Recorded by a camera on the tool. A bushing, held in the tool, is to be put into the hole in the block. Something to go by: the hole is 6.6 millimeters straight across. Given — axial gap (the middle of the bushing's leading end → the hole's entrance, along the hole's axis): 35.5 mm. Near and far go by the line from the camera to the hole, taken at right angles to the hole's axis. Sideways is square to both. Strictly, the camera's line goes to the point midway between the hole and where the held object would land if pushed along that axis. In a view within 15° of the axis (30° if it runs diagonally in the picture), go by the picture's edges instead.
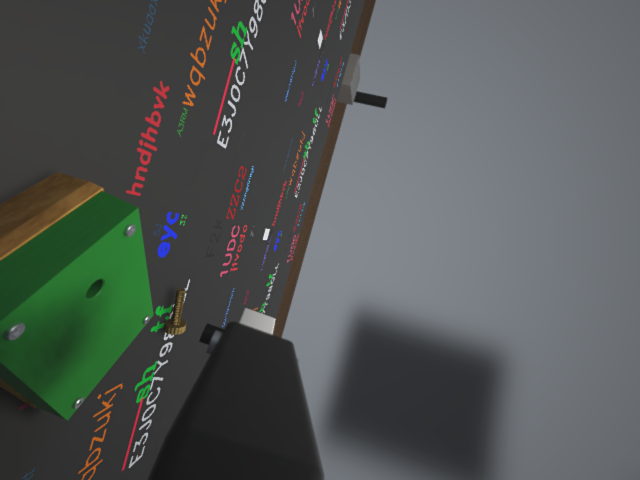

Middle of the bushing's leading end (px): [203, 332]
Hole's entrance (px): [95, 289]
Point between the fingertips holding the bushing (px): [248, 341]
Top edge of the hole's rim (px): [102, 280]
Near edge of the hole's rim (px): [90, 287]
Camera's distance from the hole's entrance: 12.2 cm
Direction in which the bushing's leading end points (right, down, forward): [-0.92, -0.37, -0.14]
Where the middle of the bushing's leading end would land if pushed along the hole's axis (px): [102, 285]
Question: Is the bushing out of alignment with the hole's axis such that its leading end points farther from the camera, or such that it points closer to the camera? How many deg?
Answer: Closer, 5 degrees
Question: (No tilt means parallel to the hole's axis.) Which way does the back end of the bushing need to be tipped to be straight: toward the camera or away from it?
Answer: The back end needs to be tipped toward the camera.
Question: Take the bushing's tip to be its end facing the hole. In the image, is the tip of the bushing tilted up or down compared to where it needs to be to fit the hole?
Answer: down
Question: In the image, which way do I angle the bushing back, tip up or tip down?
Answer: Tip up
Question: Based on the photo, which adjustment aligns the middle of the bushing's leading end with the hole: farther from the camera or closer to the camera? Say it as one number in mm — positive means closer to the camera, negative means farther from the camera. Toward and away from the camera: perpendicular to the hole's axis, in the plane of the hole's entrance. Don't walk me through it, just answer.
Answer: 1.9
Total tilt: 8 degrees
